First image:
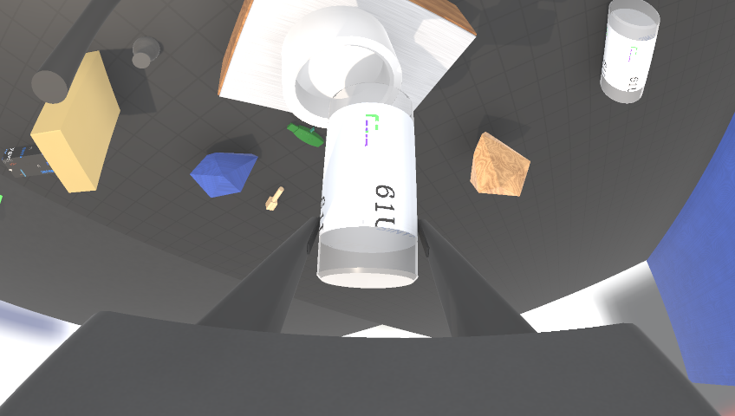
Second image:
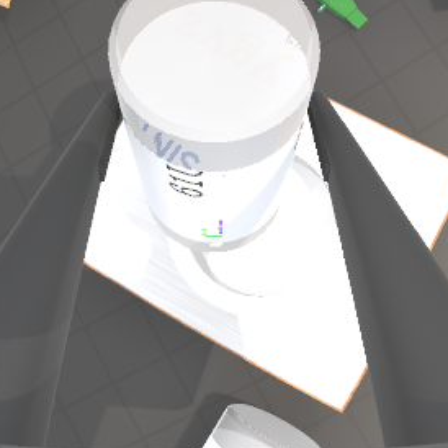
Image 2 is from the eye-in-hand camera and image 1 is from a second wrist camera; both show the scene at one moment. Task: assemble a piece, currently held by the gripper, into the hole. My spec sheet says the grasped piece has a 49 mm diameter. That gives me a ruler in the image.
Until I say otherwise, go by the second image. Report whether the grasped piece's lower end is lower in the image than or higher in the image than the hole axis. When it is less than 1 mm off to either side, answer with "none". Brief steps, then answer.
Leading end at [214, 187], hole at [258, 220]
Gap along the axis ≈ 6.4 mm
Pushed straight in, it lands at [217, 190]
Its miss has a component of 31.8 px up in the image
Scale that way ≈ 2.73 px/mm
Offset = 31.8 / 2.73 = 11.6 mm
Answer: Higher

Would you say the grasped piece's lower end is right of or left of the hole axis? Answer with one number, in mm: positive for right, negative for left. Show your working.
Leading end at [214, 187], hole at [258, 220]
Gap along the axis ≈ 6.4 mm
Pushed straight in, it lands at [217, 190]
Its miss has a component of 41.1 px left
Scale that way ≈ 2.72 px/mm
Offset = 41.1 / 2.72 = 15.1 mm
Answer: -15.1

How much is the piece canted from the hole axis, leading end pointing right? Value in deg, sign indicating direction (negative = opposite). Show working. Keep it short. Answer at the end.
Leading end at [214, 187]
50 mm back along its center line: [214, 131]
If it were straight, that would be at [179, 163]
The difference has a component of 32.8 px right
At about 3.35 px/mm, that's 32.8 / 3.35 = 9.8 mm
Its rear end leans asin(9.8 / 50) = 11° that way, so its leading end points left
Answer: -11

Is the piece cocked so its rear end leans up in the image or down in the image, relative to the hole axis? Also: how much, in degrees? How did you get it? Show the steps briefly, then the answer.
Leading end at [214, 187]
50 mm back along its center line: [214, 131]
If it were straight, that would be at [179, 163]
The difference has a component of 32.4 px up in the image
At about 3.37 px/mm, that's 32.4 / 3.37 = 9.6 mm
Its rear end leans asin(9.6 / 50) = 11° that way, so its leading end points down in the image
Answer: Up, 11°

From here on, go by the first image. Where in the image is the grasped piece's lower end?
[371, 106]

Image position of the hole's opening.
[343, 87]

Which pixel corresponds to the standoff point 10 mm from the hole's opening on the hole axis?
[345, 98]

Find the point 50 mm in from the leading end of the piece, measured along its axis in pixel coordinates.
[369, 183]

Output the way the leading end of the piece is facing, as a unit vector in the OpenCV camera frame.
[0.02, -0.94, 0.35]

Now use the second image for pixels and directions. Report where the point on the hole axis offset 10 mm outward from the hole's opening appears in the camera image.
[254, 218]

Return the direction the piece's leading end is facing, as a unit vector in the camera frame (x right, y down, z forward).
[0.00, 0.42, 0.91]

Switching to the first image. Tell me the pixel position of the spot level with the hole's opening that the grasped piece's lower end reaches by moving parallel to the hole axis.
[369, 99]

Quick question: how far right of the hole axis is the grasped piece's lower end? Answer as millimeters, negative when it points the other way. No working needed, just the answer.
12.9
